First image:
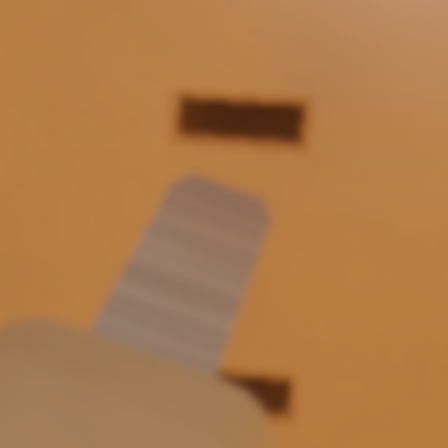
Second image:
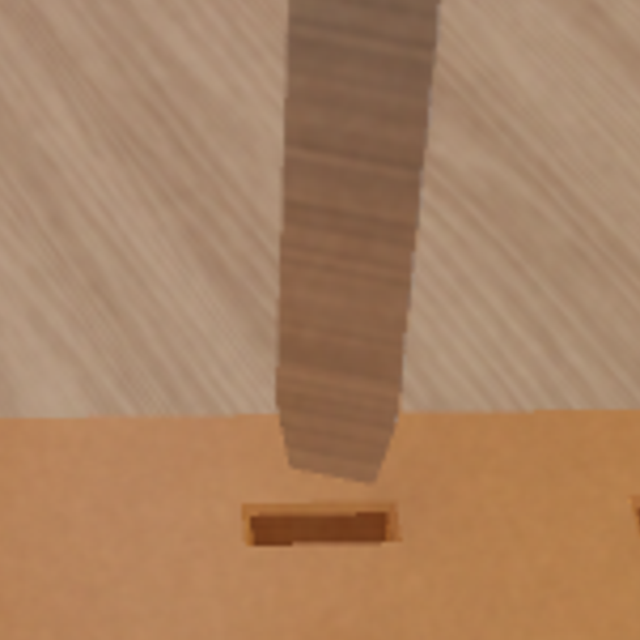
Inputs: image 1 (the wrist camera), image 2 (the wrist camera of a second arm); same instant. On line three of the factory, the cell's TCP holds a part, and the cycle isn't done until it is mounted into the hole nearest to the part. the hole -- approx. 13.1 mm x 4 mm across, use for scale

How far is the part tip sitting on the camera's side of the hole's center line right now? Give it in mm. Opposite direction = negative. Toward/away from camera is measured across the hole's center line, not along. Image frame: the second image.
5.5

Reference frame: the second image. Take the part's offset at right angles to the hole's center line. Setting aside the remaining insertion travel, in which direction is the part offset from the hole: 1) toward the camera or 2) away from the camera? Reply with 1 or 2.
1

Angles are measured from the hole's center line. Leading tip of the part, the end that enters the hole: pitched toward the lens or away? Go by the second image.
Away

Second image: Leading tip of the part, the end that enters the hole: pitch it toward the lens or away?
Toward the lens

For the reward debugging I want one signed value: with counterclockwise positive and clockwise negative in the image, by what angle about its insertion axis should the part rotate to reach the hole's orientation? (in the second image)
17°

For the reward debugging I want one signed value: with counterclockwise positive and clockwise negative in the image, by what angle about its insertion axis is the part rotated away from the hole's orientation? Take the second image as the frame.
-17°
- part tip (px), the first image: [227, 189]
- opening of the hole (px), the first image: [240, 120]
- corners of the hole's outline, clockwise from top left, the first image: [177, 97], [304, 105], [302, 144], [176, 136]
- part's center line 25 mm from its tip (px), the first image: [198, 254]
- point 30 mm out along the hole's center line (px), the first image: [211, 159]
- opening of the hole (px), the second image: [321, 523]
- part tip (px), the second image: [332, 474]
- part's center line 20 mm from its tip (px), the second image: [344, 298]
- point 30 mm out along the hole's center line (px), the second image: [338, 250]
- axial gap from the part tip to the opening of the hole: 11.1 mm
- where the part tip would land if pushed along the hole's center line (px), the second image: [326, 565]
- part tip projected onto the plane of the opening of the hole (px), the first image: [237, 173]
